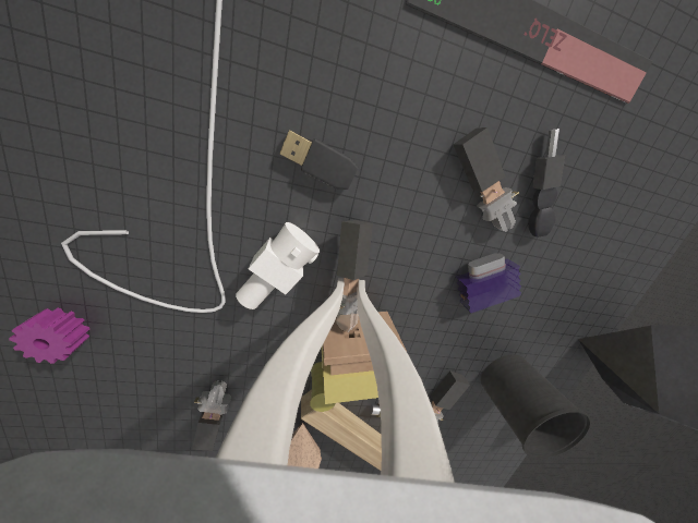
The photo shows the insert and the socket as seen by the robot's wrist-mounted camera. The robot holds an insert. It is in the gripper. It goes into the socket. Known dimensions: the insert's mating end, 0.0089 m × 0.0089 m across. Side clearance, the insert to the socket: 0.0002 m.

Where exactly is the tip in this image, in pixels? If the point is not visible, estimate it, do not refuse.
[346, 329]
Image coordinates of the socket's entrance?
[351, 332]
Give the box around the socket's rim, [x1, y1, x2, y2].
[342, 327, 360, 338]
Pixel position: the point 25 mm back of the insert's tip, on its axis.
[350, 289]
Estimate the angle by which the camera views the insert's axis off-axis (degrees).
62 degrees
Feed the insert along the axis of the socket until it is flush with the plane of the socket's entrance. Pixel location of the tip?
[346, 333]
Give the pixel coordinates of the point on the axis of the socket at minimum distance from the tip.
[351, 329]
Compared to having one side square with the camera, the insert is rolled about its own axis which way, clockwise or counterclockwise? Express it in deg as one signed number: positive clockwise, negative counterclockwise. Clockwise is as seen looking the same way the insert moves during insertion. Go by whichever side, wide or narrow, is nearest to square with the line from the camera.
29
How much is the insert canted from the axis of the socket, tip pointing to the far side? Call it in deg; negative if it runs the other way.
-8
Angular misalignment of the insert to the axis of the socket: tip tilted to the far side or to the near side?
near side
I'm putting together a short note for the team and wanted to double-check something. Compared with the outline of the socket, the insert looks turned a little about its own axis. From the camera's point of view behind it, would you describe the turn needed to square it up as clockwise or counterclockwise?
Counterclockwise
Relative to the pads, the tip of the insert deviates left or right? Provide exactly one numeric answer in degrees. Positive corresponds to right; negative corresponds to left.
0
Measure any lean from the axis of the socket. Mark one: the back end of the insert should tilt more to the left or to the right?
left
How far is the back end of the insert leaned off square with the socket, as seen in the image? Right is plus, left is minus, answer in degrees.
6°
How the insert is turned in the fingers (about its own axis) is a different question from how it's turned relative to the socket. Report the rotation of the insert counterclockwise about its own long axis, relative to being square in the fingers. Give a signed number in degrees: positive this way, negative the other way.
-29
